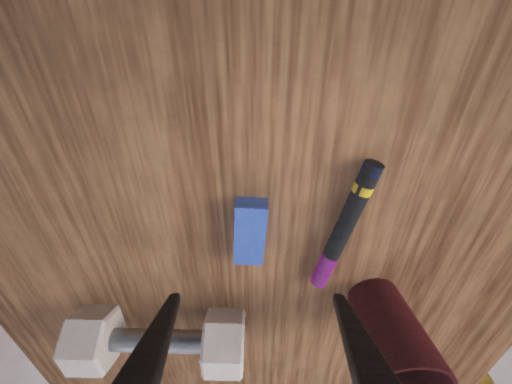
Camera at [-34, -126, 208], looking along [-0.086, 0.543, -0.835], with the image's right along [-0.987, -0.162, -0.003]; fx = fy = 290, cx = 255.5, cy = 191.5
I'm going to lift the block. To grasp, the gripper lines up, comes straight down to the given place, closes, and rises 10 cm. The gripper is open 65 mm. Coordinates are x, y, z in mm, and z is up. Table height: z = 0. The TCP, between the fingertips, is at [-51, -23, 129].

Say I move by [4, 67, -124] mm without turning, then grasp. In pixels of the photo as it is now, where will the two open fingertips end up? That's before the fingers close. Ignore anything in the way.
[204, 226] and [275, 226]

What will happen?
It's held firmly, and lifts cleanly.
